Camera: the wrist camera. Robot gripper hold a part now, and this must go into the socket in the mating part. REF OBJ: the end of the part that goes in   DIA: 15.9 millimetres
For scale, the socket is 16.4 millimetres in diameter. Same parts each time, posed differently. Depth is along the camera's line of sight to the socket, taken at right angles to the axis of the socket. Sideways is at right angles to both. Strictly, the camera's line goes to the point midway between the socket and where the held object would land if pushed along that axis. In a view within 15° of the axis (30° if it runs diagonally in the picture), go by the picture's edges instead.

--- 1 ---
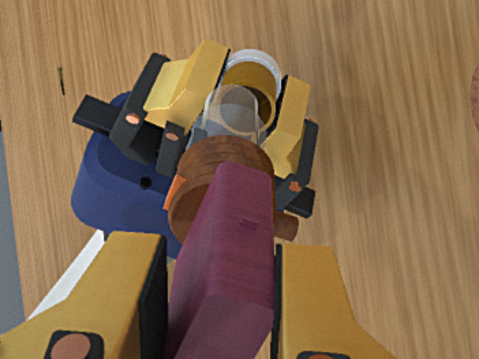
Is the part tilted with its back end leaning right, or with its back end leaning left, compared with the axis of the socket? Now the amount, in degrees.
right, 4°

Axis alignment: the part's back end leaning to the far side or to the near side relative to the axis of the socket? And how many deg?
far side, 2°

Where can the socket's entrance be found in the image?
(245, 109)

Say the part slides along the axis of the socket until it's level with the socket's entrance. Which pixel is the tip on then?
(233, 97)

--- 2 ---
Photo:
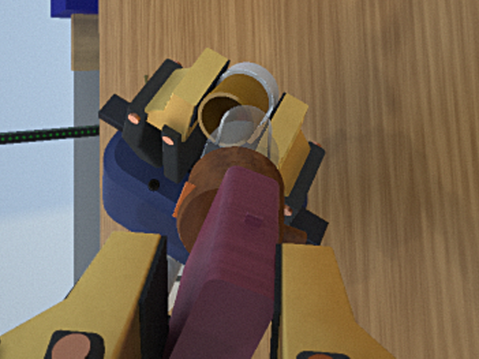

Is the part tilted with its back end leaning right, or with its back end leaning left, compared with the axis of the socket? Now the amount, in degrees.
right, 12°

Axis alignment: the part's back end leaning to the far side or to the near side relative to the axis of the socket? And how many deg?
near side, 8°

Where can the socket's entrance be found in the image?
(225, 120)

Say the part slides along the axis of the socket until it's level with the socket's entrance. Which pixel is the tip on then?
(248, 124)

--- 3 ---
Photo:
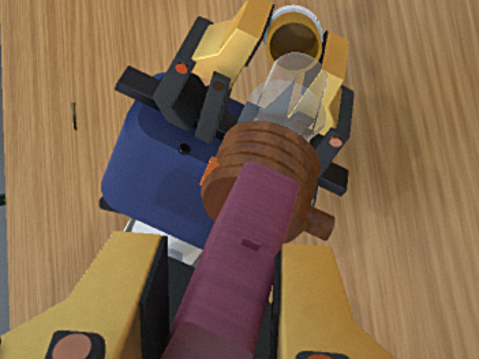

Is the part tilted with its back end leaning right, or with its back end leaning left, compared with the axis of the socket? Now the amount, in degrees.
left, 14°

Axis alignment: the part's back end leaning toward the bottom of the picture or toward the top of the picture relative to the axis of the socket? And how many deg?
down, 23°

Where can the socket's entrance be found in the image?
(293, 46)

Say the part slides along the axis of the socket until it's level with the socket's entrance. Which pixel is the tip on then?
(297, 53)

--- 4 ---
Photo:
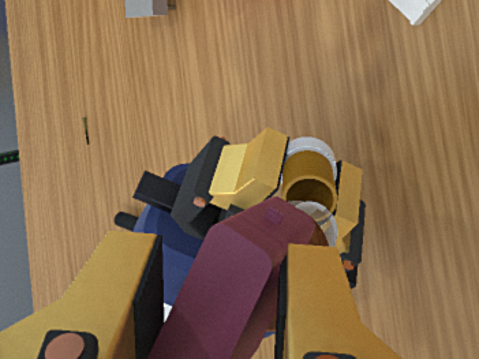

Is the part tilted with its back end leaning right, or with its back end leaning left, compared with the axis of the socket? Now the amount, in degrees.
left, 14°

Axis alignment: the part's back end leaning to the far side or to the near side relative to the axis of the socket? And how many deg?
near side, 28°

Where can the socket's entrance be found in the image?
(309, 199)

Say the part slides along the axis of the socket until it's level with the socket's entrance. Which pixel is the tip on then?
(308, 187)

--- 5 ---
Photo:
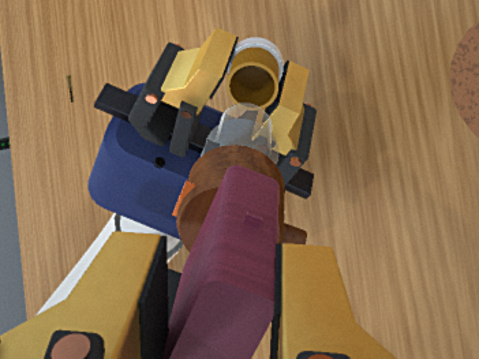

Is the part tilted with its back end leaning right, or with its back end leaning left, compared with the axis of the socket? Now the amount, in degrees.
0°

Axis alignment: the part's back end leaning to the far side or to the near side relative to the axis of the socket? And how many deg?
0°

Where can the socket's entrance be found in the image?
(252, 86)

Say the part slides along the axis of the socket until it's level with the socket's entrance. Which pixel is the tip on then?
(252, 87)
